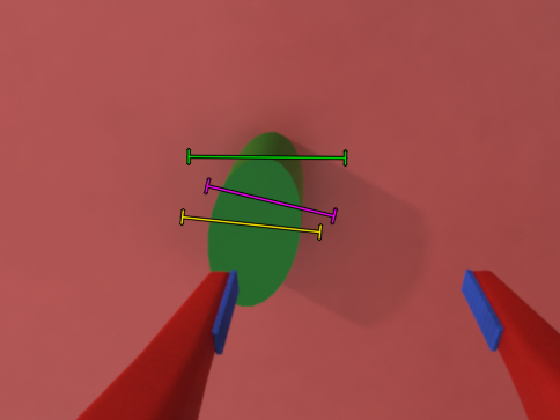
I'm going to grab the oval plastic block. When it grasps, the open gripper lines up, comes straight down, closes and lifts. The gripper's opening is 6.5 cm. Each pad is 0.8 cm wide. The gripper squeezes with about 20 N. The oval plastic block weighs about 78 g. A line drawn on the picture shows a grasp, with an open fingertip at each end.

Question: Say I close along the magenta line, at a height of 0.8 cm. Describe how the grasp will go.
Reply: It's held firmly, and lifts cleanly.
